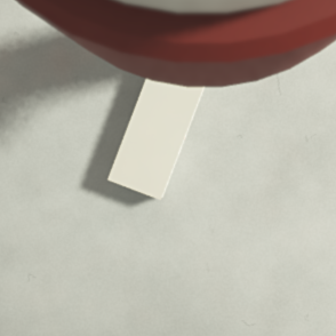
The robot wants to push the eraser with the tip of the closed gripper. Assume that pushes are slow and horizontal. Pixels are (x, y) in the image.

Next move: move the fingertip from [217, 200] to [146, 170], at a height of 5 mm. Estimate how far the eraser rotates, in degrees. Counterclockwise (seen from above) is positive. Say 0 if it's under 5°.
-37
